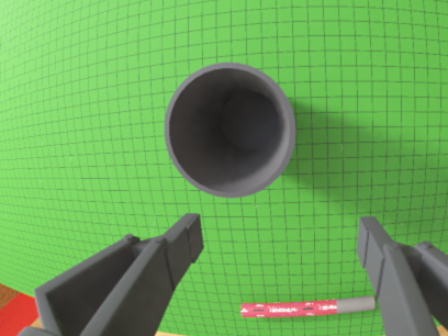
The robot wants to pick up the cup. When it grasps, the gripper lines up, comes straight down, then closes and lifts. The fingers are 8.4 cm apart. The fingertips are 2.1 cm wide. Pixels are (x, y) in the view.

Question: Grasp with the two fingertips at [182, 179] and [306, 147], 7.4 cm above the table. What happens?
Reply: It's held firmly, and lifts cleanly.
